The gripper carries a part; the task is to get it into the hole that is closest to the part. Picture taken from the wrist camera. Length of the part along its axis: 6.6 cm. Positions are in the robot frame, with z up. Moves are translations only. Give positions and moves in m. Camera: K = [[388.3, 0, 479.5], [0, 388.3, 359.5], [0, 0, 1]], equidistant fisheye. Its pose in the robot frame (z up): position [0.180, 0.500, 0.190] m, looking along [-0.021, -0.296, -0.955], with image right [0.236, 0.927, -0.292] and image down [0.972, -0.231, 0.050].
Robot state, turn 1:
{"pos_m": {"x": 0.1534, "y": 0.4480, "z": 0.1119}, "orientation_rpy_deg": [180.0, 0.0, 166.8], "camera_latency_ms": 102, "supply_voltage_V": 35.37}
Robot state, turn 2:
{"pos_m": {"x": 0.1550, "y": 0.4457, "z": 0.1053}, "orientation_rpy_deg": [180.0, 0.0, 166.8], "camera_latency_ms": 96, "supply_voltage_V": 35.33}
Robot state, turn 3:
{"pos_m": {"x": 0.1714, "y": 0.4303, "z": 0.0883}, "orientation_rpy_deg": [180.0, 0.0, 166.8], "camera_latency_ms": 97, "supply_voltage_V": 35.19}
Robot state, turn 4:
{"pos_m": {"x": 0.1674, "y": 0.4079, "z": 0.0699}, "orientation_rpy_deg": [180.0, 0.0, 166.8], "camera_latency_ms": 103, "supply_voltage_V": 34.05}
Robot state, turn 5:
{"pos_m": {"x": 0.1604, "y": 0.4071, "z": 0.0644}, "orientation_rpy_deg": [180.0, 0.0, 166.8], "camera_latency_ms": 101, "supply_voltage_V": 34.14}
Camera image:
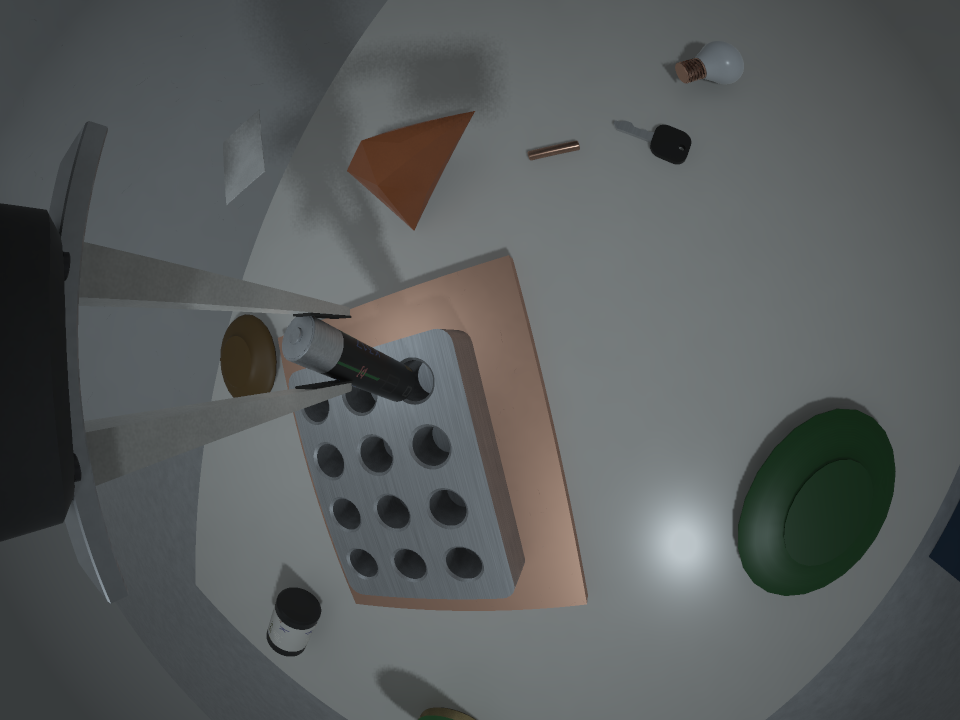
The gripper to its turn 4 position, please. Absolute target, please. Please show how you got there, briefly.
Now at {"x": 0.1604, "y": 0.4071, "z": 0.0644}
Move by {"x": 0.0070, "y": 0.0008, "z": 0.0055}
x: 0.1604 + 0.0070 = 0.1674
y: 0.4071 + 0.0008 = 0.4079
z: 0.0644 + 0.0055 = 0.0699
Answer: {"x": 0.1674, "y": 0.4079, "z": 0.0699}
